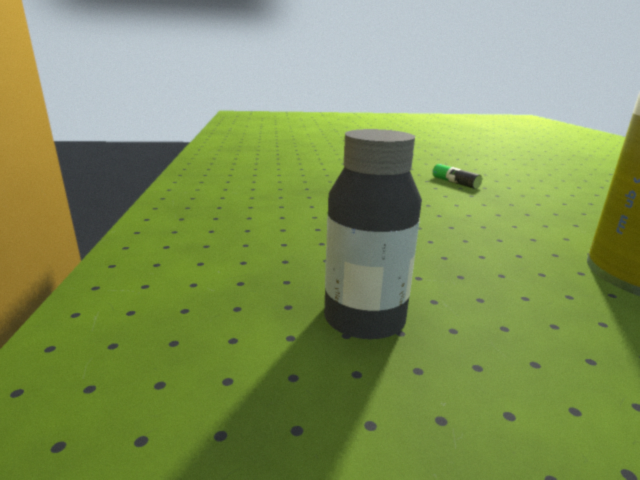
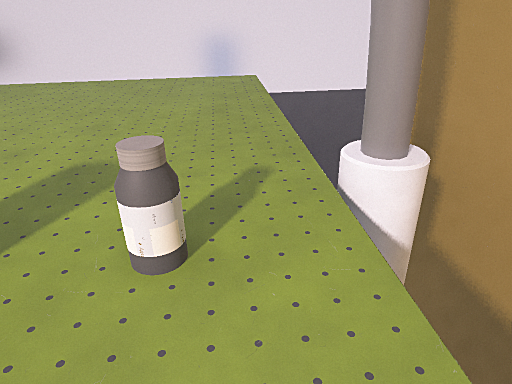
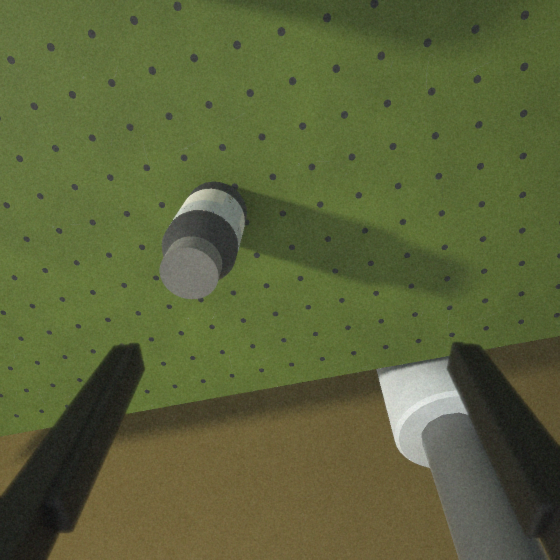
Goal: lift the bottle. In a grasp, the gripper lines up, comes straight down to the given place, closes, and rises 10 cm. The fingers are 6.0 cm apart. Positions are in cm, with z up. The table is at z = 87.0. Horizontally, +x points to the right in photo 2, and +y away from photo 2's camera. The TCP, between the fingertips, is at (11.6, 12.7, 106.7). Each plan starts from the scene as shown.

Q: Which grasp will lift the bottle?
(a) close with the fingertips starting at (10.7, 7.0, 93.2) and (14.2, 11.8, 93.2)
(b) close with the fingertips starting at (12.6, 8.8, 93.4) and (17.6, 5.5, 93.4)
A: (b)
